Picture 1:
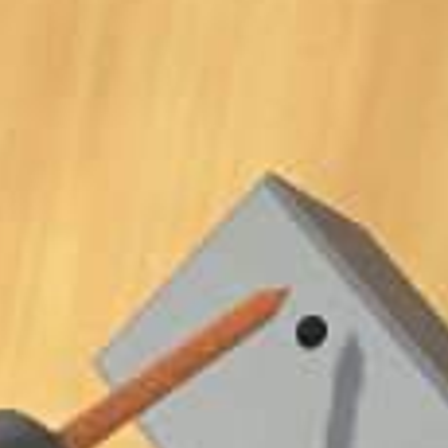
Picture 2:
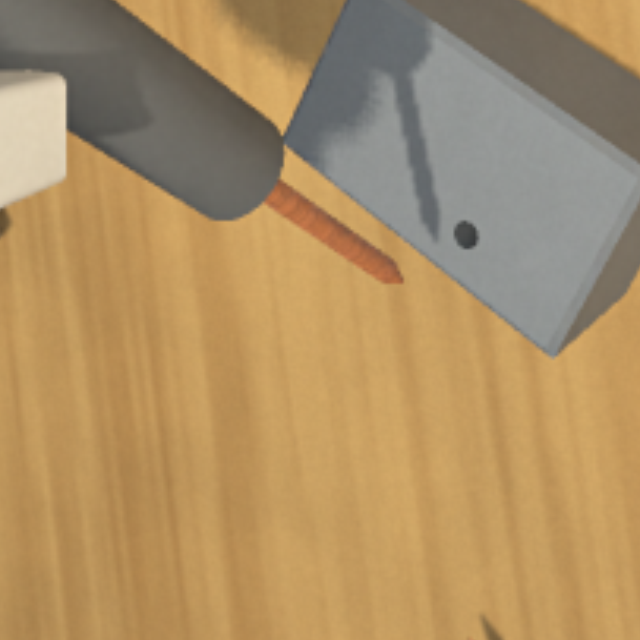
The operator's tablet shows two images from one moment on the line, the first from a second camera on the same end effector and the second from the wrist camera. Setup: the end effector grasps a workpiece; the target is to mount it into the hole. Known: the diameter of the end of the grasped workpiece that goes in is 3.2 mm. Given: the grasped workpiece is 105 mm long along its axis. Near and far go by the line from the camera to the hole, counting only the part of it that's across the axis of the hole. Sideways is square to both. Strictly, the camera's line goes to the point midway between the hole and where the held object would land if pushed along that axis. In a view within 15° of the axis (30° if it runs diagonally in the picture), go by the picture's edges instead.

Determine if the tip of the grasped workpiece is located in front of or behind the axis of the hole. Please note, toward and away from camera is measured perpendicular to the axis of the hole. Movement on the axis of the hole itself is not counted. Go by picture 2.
Behind
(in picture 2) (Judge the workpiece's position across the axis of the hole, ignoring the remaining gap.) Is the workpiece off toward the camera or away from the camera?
away from the camera
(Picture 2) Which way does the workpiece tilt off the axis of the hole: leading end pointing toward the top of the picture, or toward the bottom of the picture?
Down
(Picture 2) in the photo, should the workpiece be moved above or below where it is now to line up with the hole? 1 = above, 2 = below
1
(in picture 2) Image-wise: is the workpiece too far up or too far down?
Too far down
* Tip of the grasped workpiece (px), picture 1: [288, 289]
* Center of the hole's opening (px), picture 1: [311, 332]
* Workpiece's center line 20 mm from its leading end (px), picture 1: [174, 369]
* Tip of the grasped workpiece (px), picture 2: [402, 281]
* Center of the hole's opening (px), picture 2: [466, 235]
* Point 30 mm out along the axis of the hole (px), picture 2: [350, 304]
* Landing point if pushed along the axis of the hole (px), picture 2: [450, 253]
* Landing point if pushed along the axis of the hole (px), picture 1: [340, 313]
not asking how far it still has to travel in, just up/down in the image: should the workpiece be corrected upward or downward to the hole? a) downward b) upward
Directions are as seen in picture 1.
a
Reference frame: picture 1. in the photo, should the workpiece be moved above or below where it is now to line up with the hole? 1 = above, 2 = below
2
